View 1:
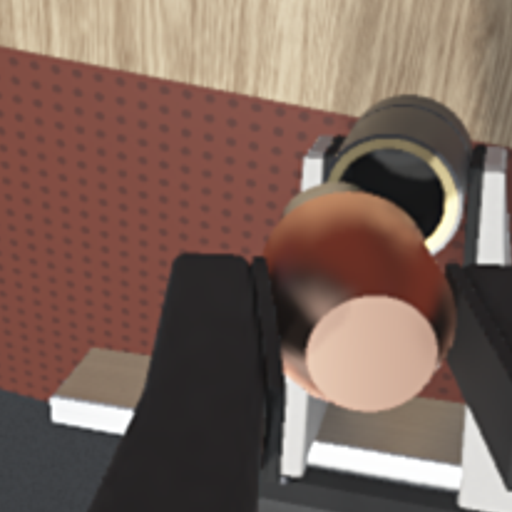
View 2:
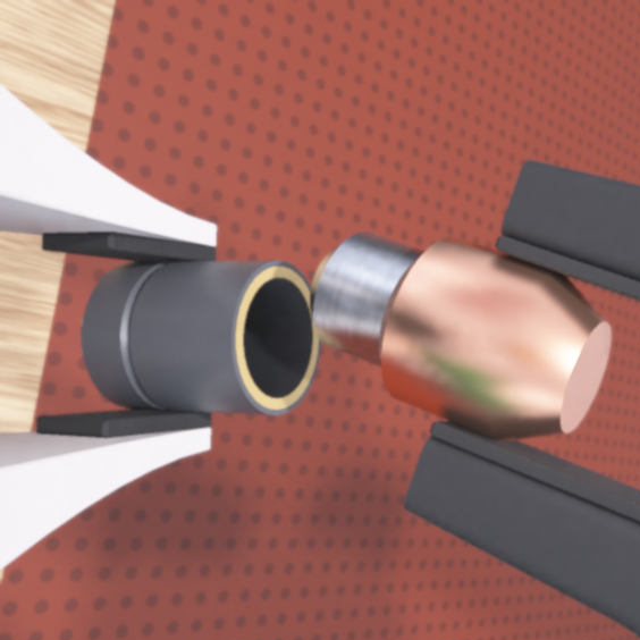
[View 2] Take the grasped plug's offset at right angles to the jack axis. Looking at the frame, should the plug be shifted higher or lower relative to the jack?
Lower

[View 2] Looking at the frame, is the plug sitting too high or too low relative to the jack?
Too high

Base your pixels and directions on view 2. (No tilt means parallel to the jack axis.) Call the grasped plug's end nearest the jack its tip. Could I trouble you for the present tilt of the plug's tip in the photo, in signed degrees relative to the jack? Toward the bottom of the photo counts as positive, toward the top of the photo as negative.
-18°

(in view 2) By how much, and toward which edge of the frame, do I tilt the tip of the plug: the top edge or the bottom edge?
18° toward the bottom edge

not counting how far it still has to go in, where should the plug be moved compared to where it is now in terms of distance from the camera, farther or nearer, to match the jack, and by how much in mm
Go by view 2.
farther, 1.3 mm

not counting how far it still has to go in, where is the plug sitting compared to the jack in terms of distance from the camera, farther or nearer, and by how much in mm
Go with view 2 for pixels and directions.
nearer, 1.3 mm
